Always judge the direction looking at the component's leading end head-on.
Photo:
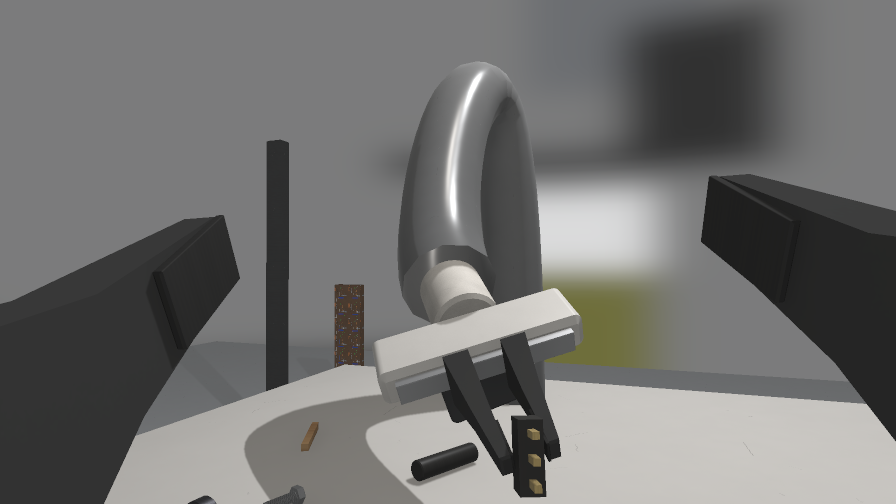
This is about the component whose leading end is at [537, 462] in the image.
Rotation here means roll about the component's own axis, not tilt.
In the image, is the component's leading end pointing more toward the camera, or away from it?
Toward
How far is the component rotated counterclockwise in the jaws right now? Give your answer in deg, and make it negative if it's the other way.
-16
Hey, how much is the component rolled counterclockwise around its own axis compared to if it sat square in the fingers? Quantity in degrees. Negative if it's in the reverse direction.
-16
